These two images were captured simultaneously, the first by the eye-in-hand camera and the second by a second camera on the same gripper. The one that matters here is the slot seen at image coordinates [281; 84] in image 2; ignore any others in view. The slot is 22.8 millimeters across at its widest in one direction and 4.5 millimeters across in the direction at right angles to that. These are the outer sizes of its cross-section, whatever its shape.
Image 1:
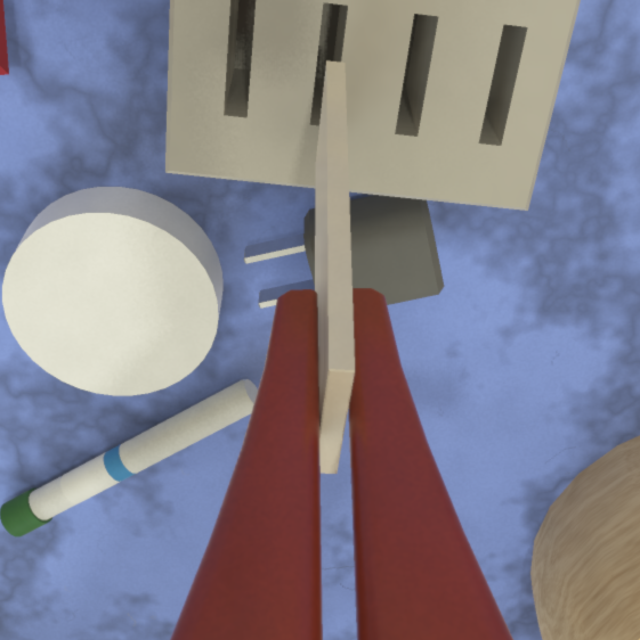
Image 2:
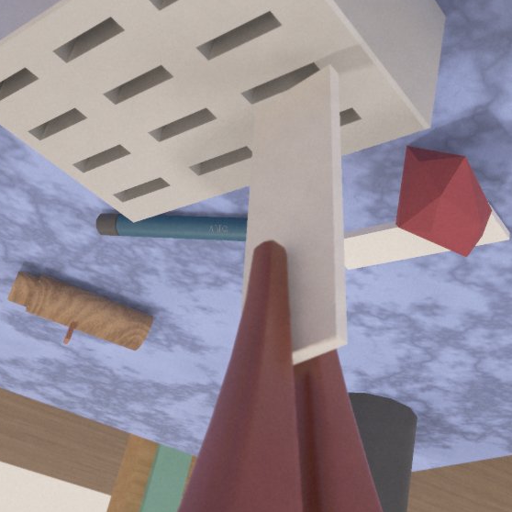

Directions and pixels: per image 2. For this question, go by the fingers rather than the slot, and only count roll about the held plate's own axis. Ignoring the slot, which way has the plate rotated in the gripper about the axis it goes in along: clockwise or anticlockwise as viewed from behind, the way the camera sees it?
clockwise

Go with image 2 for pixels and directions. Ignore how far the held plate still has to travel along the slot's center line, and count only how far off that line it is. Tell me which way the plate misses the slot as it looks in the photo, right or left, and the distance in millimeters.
Right, 4 millimeters

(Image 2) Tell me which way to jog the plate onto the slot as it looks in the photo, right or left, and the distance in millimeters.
Left, 4 millimeters

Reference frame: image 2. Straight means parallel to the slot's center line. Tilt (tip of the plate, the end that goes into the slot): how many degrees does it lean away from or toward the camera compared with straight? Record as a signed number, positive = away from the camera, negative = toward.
11°

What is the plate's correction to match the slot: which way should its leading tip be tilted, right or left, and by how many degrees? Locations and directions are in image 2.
Right, 8 degrees

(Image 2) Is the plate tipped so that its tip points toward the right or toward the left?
Its tip points toward the left.

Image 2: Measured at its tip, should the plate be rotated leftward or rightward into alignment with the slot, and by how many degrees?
Rightward, 8°

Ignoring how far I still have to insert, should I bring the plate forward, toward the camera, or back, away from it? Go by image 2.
I should bring it back.

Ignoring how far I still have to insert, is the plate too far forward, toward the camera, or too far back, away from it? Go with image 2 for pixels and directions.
It's too far forward.

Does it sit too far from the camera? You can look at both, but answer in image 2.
No.
